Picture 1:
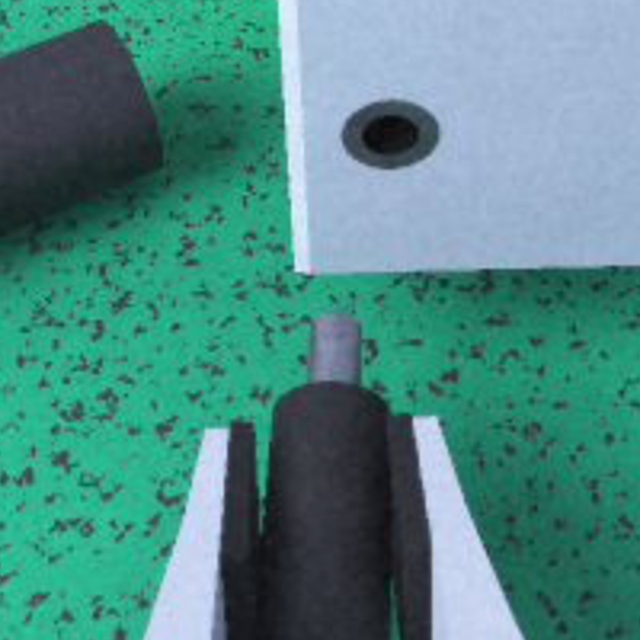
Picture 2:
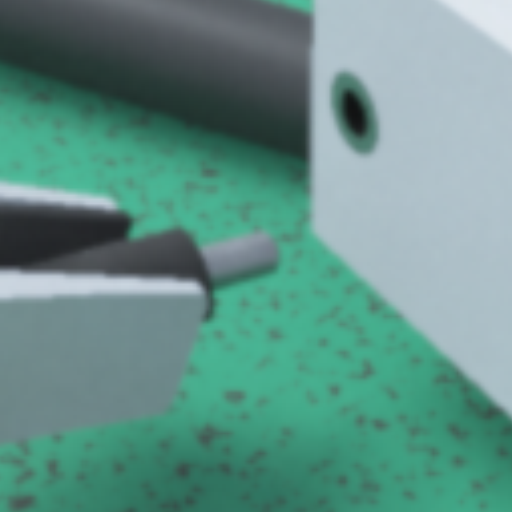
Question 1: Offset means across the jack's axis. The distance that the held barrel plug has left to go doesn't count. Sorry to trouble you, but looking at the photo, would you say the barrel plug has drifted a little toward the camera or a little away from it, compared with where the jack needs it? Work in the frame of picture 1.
away
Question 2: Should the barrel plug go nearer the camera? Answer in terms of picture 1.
Yes
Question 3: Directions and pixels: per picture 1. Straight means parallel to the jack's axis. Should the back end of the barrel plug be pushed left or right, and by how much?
Right, 3°
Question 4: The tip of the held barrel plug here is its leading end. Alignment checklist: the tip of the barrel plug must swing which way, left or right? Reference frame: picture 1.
left
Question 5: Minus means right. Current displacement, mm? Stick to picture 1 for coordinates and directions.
6.2 mm
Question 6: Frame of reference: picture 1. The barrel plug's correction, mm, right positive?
6.2 mm
